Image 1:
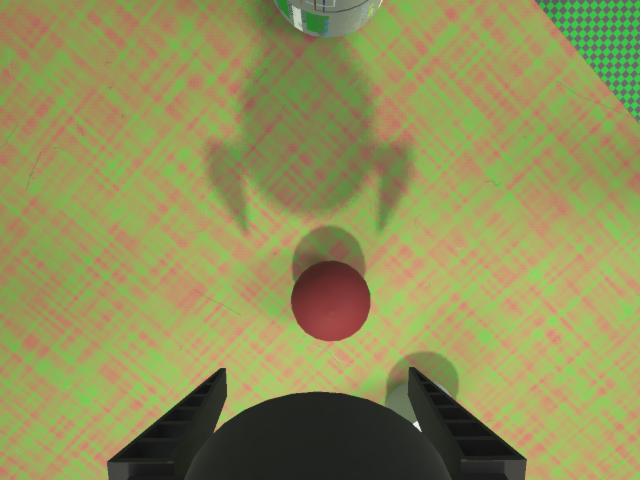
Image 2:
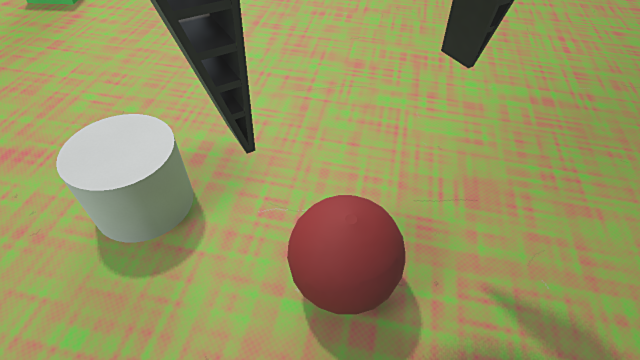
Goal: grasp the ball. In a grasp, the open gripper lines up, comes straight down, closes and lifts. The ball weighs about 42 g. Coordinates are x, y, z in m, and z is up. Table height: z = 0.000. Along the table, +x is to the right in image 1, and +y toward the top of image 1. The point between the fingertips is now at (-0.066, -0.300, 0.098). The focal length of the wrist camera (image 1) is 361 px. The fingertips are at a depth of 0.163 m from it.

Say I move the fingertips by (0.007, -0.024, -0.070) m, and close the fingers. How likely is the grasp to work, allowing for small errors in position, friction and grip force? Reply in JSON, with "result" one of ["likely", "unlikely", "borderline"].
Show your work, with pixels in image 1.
Open fingertips: (265, 356) and (390, 355)
Their height above the table: 0.028 m
Way in: clear.
Between the pads: nothing. They close 0.005 m to the side of it.
Answer: {"result": "unlikely"}

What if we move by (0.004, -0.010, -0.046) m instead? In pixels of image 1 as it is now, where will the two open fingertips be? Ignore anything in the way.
(254, 354) and (395, 353)
